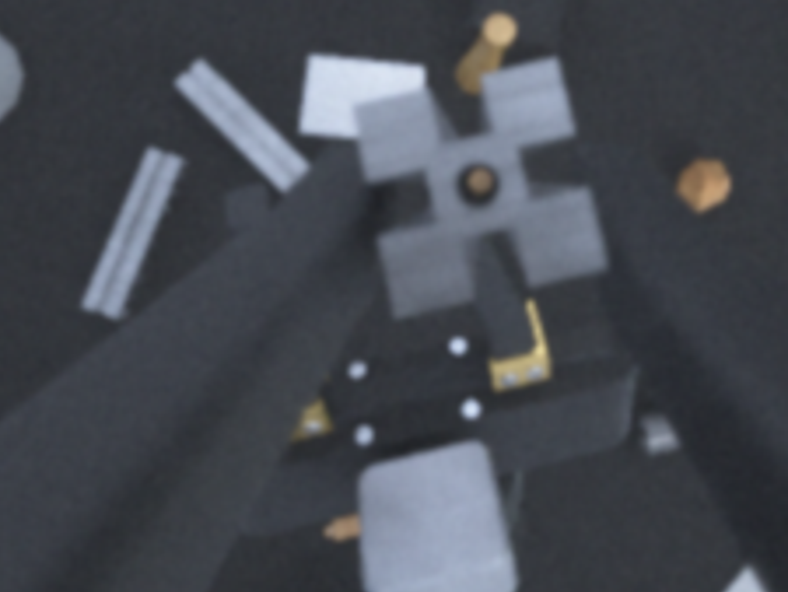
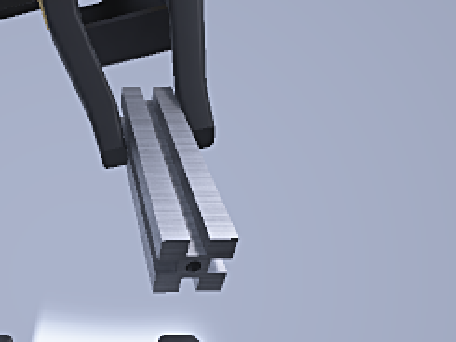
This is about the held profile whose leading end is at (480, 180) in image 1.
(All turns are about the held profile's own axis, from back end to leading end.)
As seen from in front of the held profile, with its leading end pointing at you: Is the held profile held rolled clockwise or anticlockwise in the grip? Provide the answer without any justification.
clockwise
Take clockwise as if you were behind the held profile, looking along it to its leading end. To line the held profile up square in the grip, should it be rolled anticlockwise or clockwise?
clockwise
